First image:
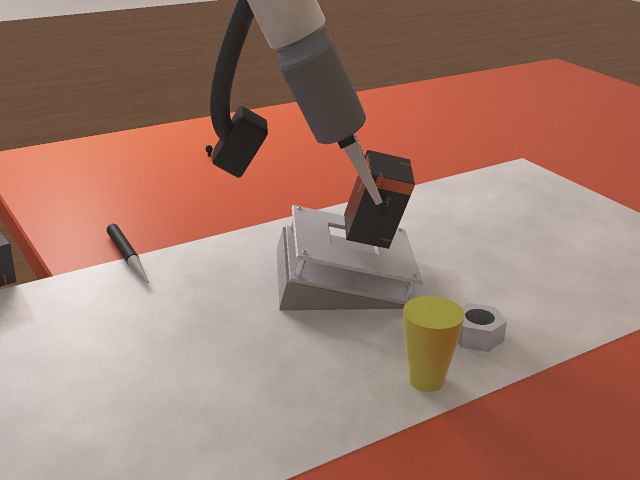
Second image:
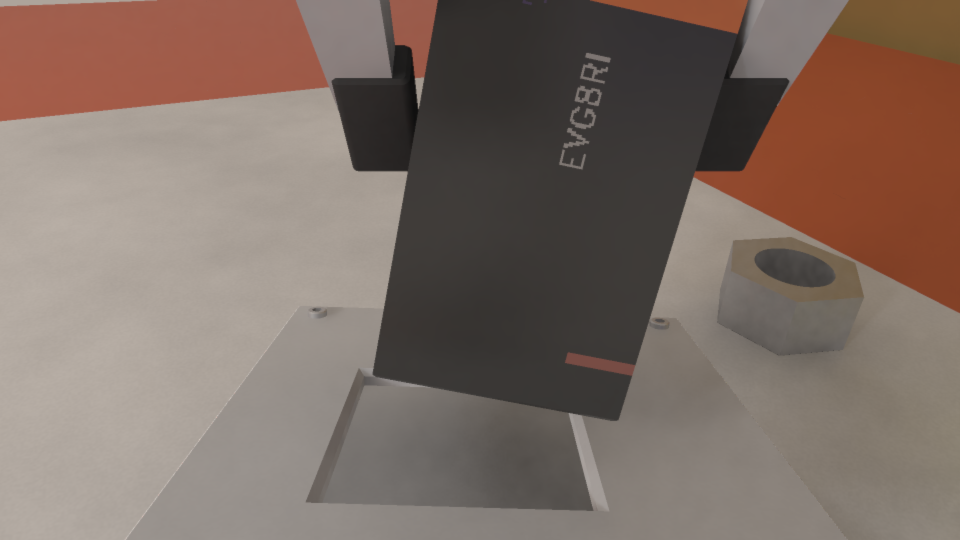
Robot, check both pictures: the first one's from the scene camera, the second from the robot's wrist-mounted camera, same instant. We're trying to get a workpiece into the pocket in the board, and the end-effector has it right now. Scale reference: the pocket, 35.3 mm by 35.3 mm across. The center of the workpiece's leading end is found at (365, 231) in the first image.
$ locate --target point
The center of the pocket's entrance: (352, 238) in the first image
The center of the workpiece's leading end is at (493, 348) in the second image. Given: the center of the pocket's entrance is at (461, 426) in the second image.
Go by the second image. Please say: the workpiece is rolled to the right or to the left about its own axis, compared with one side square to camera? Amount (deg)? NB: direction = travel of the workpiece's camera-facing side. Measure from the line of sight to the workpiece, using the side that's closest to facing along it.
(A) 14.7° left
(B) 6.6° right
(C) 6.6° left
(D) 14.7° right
B
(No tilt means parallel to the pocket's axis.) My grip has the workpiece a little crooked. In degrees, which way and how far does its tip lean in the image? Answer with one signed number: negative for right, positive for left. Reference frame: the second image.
9.8°
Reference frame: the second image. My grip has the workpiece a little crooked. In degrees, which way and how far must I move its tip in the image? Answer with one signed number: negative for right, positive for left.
-9.8°
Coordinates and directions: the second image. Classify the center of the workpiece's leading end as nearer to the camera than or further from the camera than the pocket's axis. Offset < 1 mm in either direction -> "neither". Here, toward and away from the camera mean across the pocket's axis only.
further
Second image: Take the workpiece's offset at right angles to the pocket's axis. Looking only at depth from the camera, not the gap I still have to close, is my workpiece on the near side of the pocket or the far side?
It's on the far side.
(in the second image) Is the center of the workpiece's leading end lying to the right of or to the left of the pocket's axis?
right
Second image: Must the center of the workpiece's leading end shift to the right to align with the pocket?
no
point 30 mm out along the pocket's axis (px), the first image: (364, 203)
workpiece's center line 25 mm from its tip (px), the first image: (376, 205)
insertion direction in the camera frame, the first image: [-0.26, 0.86, 0.43]
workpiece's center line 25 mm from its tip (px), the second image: (529, 194)
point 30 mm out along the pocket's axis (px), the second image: (467, 233)
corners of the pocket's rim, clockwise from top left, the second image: (364, 370), (564, 376), (599, 505), (316, 497)
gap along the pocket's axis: 9.7 mm
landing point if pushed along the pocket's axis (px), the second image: (491, 404)
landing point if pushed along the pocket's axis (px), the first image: (362, 242)
